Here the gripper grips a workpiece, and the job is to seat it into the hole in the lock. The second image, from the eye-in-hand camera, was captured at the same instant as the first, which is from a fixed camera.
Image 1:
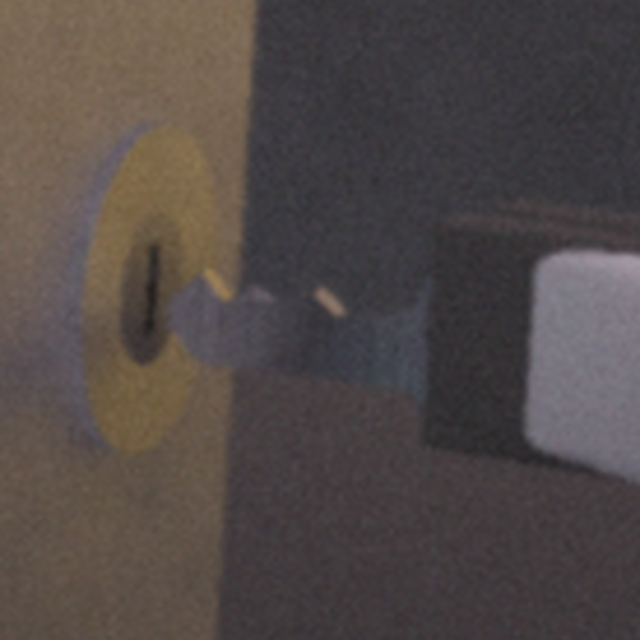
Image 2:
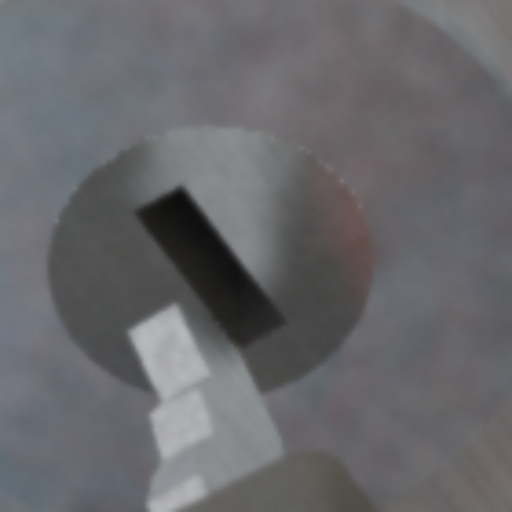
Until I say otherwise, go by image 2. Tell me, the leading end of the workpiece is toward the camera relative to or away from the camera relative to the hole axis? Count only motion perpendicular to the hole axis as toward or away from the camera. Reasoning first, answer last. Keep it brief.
Image 2: tip at (201, 347), hole at (211, 267)
Image 1: tip at (174, 310), hole at (151, 288)
Let g be the gap along the axis, d the offset away from image 2's camera, and s the offset to the right in image 2
s ≈ -0.5 mm
In image 2 it looks 3.4 mm out along the axis: 0.56 g + 0.83 d = 3.4
In image 1 it looks 2.3 mm out along the axis: 0.92 g - 0.14 d + 0.37 s = 2.3
Solving: g = 3.0 mm, d = 2.1 mm
Final answer: Away
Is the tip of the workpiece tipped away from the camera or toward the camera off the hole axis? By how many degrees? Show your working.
If it were straight, the workpiece would be seen about 35° from end-on
It's seen about 34° from end-on
Its back end leans 35 - 34 = 1° toward the camera, so its tip points away from the camera
Final answer: 1° away
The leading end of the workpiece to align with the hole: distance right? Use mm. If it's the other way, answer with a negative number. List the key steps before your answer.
Tip at (201, 347), hole at (211, 267)
Gap along the axis ≈ 3.0 mm
Pushed straight in, it lands at (200, 307)
Its miss has a component of 12.0 px left
Scale that way ≈ 22.42 px/mm
Offset = 12.0 / 22.42 = 0.5 mm
Final answer: 0.5
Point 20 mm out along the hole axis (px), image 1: (351, 316)
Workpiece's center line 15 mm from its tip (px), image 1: (327, 330)
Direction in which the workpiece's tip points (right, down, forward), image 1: [-0.92, -0.07, 0.39]
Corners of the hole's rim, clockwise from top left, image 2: (132, 211), (182, 183), (288, 323), (238, 349)
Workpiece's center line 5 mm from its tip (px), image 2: (208, 414)
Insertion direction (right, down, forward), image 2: [-0.04, -0.42, 0.91]
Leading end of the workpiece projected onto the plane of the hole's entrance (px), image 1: (144, 306)
